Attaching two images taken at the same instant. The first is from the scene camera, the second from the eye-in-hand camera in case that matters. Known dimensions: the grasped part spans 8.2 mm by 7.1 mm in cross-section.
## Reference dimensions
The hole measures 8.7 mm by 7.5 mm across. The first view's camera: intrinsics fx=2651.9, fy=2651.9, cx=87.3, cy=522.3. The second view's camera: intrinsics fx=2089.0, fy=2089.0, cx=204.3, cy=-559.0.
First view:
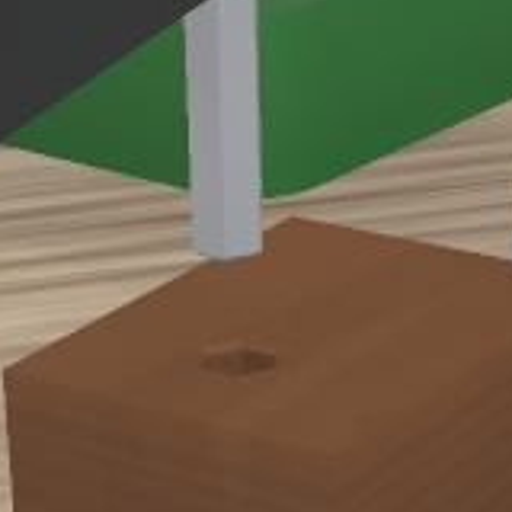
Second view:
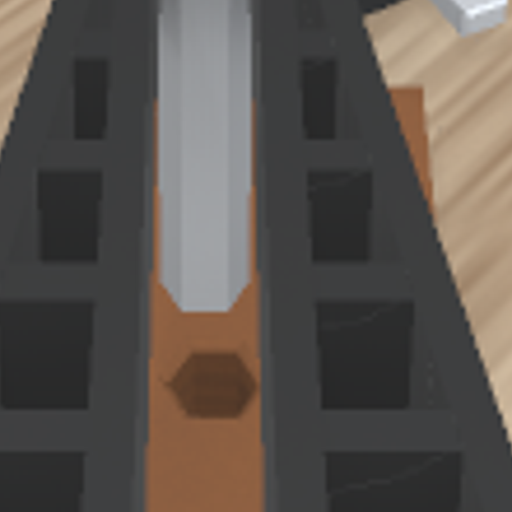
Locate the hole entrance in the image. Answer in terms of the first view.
(239, 357)
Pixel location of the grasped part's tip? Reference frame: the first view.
(228, 249)
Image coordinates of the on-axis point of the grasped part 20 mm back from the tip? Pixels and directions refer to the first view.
(222, 64)
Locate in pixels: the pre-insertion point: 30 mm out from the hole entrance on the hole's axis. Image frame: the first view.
(229, 85)
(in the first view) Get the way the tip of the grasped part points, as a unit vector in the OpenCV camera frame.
[0.05, 0.90, 0.43]
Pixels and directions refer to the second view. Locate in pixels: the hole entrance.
(213, 378)
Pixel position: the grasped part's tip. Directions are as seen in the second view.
(204, 285)
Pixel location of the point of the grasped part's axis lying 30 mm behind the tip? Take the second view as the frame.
(204, 29)
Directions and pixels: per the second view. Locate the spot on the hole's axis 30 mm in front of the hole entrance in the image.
(215, 138)
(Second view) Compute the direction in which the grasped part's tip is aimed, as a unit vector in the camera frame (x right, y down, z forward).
[0.00, 0.90, 0.43]
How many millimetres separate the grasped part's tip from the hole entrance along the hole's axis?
12.0 mm
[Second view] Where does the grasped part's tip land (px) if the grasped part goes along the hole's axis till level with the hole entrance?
(204, 377)
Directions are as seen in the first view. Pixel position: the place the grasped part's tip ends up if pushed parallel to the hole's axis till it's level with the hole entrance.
(232, 355)
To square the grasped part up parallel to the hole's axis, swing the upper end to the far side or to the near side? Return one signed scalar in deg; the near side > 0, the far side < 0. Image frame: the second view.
0
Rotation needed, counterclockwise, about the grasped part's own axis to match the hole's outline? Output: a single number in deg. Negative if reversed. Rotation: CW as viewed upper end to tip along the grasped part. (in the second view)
-1
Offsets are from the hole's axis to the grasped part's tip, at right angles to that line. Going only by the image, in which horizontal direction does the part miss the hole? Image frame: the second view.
Leftward
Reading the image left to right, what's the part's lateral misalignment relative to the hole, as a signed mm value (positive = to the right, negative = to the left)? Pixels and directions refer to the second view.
-0.9 mm
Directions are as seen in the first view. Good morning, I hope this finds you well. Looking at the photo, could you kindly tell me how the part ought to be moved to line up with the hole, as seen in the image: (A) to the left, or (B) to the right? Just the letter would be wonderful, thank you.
B
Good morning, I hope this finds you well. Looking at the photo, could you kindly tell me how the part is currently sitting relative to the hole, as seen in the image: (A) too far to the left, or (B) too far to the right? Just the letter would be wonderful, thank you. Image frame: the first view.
A
